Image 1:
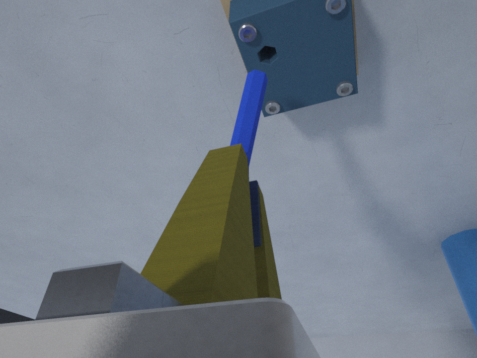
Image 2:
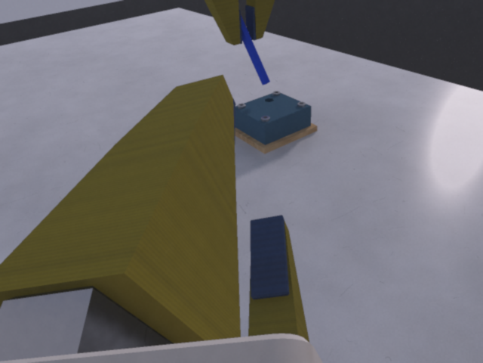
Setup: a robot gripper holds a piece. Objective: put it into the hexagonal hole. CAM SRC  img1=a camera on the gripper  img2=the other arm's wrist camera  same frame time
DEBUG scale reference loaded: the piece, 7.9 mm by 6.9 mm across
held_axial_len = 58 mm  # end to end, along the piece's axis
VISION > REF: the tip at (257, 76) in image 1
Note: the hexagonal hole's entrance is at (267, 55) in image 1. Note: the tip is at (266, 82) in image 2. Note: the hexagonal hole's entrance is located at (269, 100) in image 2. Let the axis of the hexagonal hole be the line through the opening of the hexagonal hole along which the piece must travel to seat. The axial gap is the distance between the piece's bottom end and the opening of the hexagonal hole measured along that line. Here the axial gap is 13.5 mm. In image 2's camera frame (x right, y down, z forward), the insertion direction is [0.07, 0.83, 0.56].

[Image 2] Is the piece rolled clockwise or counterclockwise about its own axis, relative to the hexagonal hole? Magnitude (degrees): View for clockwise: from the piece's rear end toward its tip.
clockwise, 2°

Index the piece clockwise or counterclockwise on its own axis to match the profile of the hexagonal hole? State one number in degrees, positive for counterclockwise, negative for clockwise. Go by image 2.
2

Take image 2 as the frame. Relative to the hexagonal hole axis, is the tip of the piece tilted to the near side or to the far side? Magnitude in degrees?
near side, 5°

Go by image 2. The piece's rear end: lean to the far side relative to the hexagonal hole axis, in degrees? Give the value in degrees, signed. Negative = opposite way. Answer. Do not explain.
5
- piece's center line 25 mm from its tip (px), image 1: (243, 136)

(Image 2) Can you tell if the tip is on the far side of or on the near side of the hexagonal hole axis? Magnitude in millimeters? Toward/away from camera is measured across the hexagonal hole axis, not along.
far side, 4 mm

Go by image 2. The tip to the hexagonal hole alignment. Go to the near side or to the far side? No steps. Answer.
near side
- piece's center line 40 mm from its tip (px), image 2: (245, 36)
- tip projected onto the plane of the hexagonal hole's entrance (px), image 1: (256, 56)
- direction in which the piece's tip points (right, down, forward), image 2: [0.42, 0.80, 0.43]
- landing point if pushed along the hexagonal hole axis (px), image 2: (266, 98)
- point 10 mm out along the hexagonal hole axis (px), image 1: (268, 69)
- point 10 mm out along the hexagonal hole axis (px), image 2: (268, 88)

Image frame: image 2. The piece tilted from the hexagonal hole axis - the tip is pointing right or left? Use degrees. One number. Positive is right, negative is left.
21

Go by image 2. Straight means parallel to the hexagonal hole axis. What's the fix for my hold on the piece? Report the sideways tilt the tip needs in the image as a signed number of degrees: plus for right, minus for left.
-21°

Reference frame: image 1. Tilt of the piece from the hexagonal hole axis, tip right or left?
right

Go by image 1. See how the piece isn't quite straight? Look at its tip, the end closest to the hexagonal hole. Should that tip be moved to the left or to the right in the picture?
Left
